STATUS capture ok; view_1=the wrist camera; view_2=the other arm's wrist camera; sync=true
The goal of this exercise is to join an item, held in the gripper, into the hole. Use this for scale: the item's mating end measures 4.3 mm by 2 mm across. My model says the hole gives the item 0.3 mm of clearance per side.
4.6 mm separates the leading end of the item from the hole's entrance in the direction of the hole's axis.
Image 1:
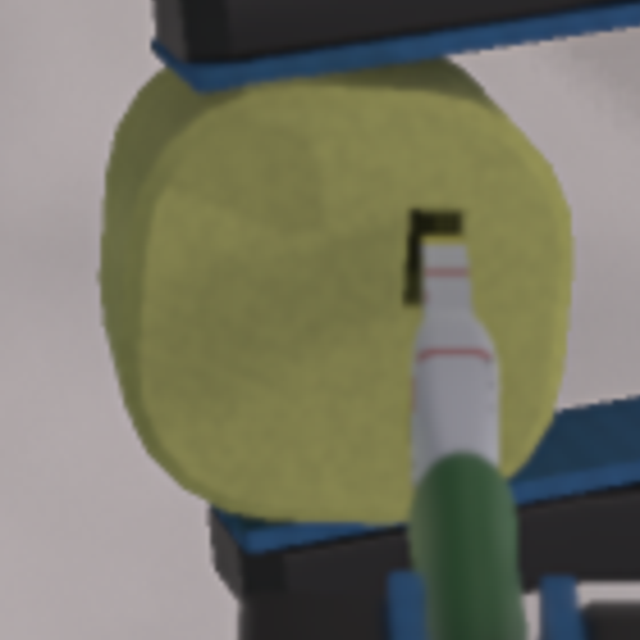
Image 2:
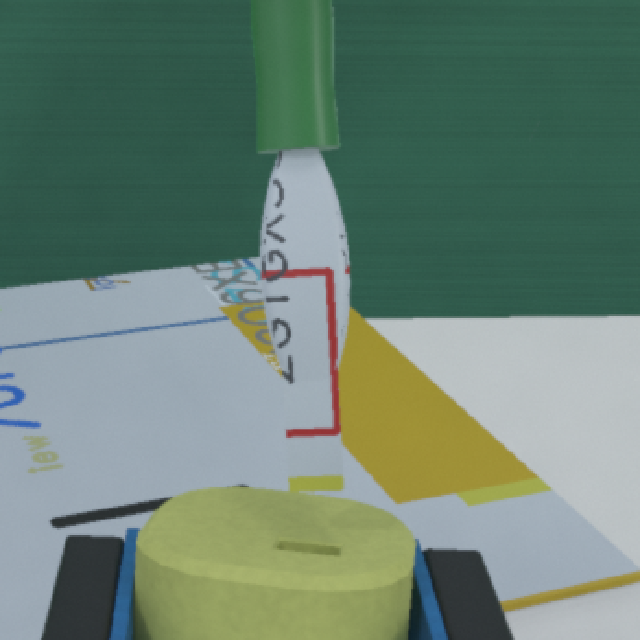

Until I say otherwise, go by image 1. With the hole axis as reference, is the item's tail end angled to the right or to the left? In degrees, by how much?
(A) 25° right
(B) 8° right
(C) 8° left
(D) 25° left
C

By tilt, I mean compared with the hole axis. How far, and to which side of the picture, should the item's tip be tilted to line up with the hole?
8° to the left

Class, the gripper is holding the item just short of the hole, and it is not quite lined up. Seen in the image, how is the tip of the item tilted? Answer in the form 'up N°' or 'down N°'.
up 7°

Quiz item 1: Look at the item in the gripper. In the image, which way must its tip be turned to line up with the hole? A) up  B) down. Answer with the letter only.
B

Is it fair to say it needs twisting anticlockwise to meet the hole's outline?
No

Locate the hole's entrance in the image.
(432, 260)

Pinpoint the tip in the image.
(443, 277)

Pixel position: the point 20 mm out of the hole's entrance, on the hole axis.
(509, 373)

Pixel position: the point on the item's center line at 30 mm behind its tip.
(465, 562)

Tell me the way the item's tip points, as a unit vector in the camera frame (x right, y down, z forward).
[0.04, -0.31, 0.95]

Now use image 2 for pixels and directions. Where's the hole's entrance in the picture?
(308, 546)

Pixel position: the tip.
(316, 489)

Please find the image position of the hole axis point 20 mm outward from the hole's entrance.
(326, 296)

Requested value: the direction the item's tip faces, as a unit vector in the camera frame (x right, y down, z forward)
[0.06, 1.00, 0.03]

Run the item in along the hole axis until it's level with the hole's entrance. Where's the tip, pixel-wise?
(312, 545)

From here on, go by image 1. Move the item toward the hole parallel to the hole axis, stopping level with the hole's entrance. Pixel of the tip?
(427, 253)
